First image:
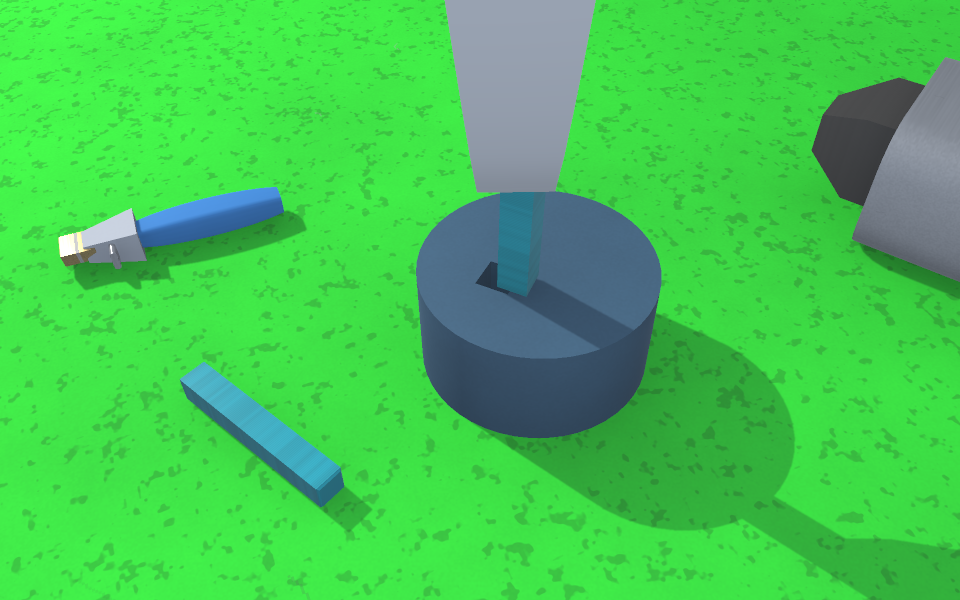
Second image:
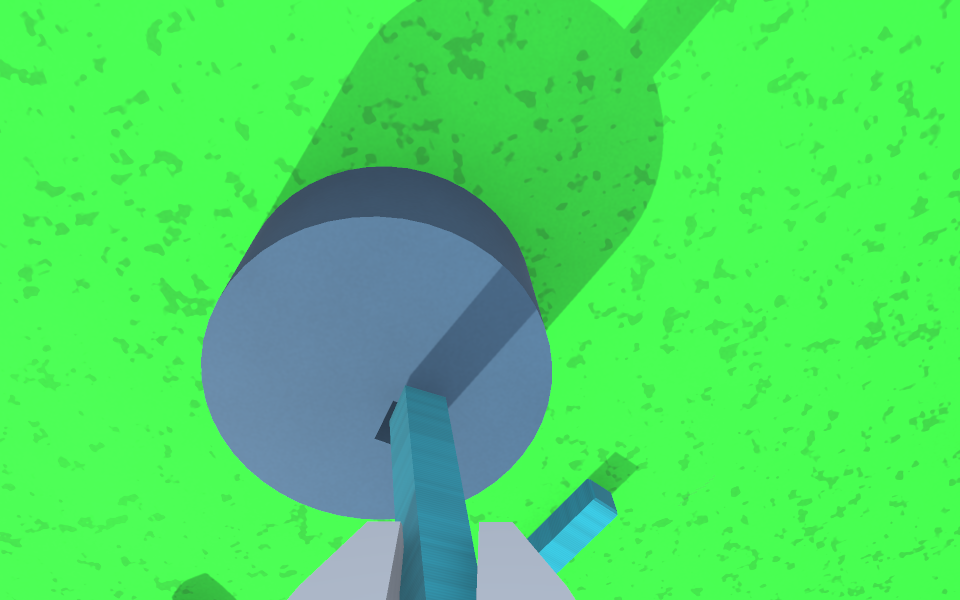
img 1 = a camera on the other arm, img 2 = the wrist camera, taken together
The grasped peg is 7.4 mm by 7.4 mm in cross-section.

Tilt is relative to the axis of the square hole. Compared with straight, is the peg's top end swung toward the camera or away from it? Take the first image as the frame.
The top end is swung toward the camera.

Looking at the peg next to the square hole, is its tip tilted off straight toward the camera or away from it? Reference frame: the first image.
Its tip is tilted off away from the camera.

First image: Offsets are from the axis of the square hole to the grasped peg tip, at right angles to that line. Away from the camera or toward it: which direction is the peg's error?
Toward the camera.

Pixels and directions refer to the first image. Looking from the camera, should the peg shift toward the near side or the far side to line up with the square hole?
Far side

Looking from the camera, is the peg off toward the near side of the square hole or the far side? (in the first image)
Near side

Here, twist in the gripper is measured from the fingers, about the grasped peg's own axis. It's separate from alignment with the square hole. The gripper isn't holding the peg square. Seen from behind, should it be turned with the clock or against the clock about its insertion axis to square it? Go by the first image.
It should be turned against the clock.

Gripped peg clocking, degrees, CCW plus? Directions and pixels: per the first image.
-24°

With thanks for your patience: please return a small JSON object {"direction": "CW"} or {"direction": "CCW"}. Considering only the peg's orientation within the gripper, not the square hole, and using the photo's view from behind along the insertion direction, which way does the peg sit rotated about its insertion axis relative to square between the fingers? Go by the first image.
{"direction": "CW"}

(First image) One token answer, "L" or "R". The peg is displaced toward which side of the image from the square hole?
R

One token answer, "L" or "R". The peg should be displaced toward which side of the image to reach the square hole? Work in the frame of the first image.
L
